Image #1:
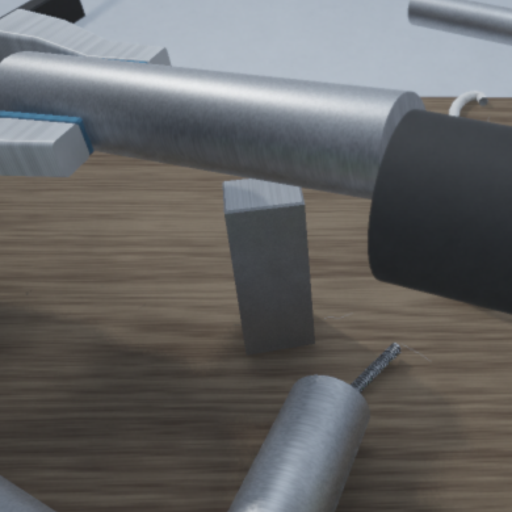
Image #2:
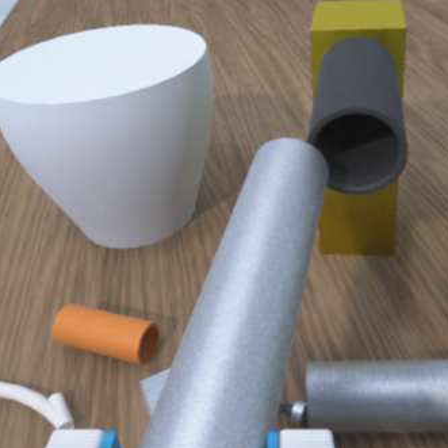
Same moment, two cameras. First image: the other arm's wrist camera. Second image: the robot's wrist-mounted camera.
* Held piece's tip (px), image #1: [405, 148]
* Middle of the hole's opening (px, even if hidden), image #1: [401, 195]
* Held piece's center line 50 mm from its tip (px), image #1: [203, 119]
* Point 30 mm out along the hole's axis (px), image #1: [245, 161]
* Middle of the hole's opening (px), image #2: [356, 153]
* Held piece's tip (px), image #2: [290, 169]
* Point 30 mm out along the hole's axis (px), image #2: [355, 216]
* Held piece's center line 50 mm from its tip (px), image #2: [247, 313]
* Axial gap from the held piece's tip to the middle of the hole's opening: 6 mm
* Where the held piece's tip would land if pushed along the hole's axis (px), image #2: [293, 158]
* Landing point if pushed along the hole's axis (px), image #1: [435, 154]
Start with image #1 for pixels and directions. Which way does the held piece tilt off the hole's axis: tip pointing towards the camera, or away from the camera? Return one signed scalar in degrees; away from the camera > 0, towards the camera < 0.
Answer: -8
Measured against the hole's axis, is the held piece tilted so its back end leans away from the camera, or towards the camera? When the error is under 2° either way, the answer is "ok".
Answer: Away
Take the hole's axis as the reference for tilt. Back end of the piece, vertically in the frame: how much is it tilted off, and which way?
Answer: 3°, down
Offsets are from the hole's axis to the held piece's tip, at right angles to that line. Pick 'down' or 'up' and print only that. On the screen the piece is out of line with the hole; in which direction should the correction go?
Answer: down
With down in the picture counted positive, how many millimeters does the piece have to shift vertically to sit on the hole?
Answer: 9 mm
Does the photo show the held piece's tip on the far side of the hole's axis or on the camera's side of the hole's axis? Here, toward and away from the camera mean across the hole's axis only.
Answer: Far side
